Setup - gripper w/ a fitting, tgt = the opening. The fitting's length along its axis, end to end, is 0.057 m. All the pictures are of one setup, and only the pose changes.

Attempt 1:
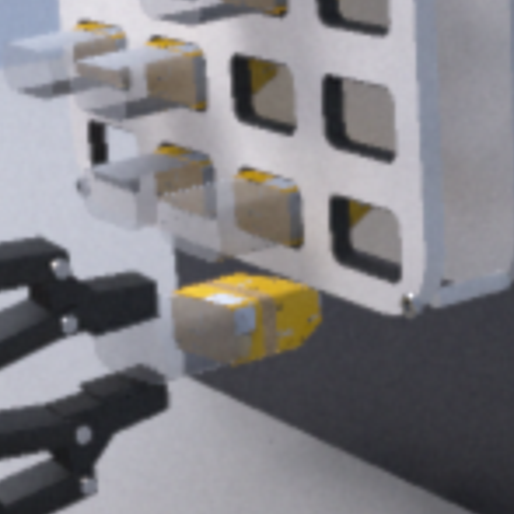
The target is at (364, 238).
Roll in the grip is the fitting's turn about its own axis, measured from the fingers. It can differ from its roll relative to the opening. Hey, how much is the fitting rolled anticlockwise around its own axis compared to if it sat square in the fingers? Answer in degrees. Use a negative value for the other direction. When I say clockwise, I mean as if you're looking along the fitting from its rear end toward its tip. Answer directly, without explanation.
5

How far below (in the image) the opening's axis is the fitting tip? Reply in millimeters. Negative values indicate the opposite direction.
12

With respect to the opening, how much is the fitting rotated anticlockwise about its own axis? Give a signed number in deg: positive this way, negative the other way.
3

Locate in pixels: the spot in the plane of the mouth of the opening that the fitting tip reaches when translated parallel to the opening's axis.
(335, 291)

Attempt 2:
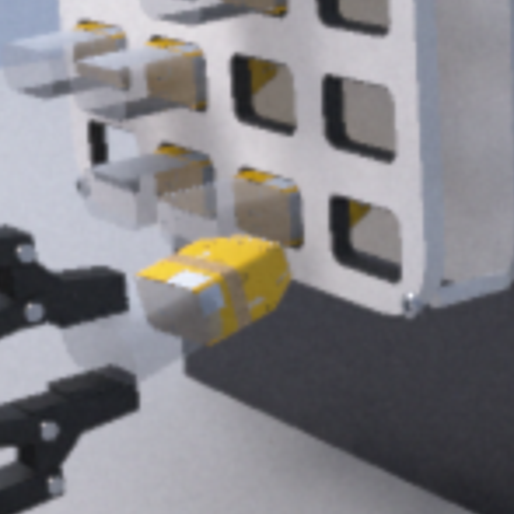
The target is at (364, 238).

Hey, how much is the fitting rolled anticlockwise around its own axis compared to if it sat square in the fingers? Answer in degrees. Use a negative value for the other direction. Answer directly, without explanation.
1

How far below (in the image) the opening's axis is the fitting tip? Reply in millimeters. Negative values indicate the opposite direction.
-2

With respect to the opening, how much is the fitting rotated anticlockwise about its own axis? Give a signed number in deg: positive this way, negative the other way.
1

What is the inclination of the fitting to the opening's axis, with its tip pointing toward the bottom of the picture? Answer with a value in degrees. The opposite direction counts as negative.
-12

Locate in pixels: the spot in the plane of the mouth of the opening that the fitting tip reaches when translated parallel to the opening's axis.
(351, 235)

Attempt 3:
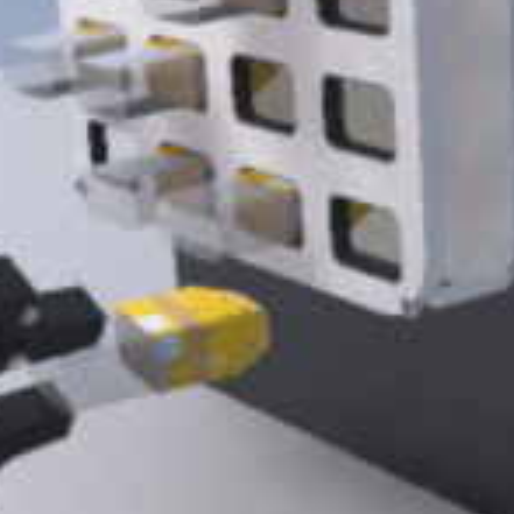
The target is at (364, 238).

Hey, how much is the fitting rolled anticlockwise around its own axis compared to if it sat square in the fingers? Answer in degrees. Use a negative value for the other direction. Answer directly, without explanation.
29

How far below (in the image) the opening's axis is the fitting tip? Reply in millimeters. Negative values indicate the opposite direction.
13

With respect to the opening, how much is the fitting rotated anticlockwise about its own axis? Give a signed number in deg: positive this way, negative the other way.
-1

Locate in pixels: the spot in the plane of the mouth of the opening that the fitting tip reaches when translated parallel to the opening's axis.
(394, 281)

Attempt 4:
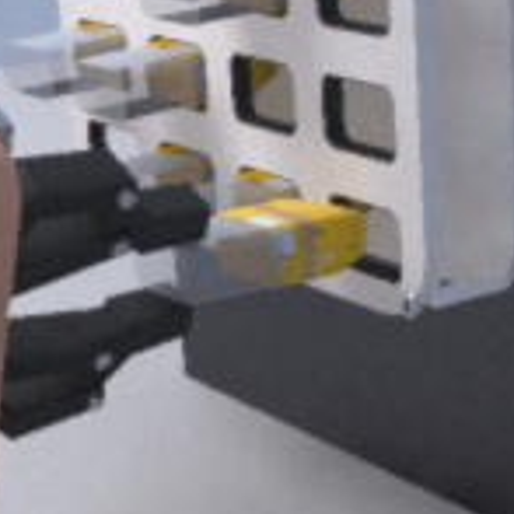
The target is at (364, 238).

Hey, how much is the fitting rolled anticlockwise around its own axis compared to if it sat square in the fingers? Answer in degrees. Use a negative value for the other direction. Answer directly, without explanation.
27

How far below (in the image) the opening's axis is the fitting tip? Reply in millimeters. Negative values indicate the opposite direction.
-4

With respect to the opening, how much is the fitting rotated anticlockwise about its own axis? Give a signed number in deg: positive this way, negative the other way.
2

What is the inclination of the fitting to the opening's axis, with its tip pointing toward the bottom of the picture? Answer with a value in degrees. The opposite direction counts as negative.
2

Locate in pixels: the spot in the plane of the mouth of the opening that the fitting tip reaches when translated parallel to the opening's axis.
(351, 226)

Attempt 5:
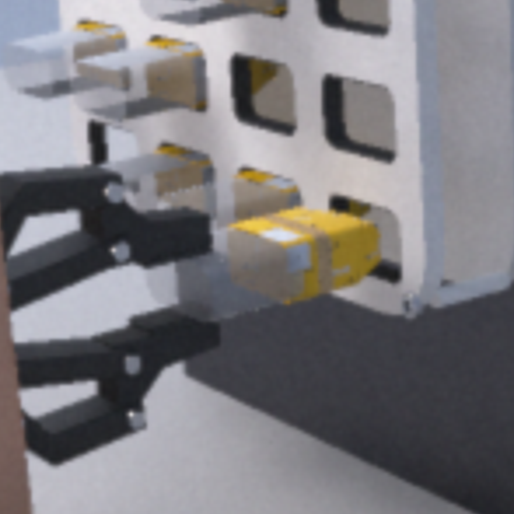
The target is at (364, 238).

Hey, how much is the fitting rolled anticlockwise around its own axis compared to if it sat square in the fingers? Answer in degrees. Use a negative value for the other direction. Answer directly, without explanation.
0

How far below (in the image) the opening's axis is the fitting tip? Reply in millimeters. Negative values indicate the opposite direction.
-1

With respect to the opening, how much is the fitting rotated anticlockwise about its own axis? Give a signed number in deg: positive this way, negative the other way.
0

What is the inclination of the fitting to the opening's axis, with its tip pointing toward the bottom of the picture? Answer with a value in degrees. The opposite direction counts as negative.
0

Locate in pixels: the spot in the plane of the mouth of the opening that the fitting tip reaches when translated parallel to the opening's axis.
(364, 236)

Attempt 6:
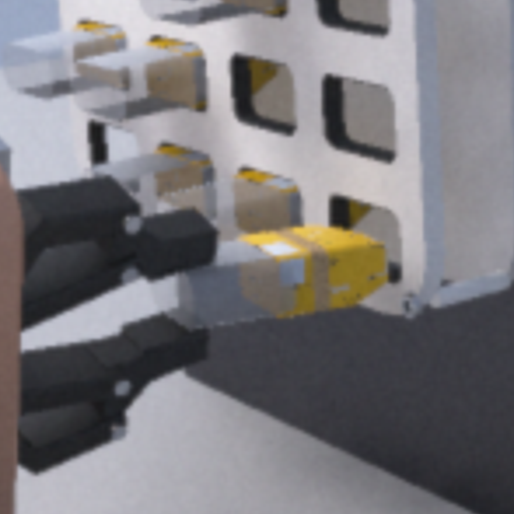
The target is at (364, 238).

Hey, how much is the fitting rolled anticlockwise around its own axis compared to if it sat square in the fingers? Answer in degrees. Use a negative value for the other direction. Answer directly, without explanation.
22

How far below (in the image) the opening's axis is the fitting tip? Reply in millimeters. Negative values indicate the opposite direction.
6

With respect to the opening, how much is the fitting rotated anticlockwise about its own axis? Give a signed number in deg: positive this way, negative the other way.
2

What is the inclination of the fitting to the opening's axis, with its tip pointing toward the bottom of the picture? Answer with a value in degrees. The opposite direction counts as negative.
5

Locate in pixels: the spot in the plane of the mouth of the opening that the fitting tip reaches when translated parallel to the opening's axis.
(382, 255)

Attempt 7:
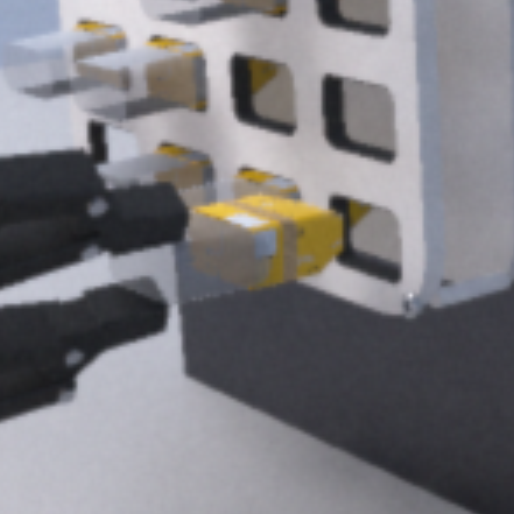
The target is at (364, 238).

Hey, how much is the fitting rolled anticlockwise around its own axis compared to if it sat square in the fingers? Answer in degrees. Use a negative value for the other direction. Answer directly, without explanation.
29

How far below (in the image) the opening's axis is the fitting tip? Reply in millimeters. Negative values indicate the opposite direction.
-6

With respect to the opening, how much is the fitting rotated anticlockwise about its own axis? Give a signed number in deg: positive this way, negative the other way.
-2

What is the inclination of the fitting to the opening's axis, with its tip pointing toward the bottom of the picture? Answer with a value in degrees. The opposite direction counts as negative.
2

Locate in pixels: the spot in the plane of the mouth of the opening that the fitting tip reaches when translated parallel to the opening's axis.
(357, 217)

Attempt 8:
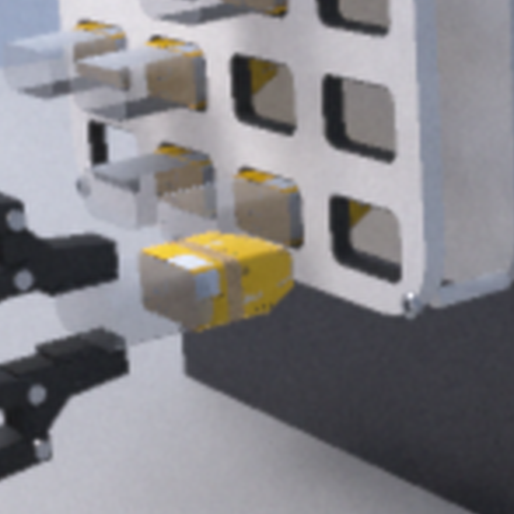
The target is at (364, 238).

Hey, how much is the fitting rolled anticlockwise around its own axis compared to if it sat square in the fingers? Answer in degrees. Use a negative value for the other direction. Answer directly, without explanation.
0

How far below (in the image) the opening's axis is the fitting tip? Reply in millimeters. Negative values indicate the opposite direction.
0

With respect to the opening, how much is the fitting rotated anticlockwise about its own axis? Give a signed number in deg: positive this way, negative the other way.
0

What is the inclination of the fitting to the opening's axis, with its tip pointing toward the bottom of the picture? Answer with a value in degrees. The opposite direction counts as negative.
0

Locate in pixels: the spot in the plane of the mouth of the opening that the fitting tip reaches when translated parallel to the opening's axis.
(364, 238)
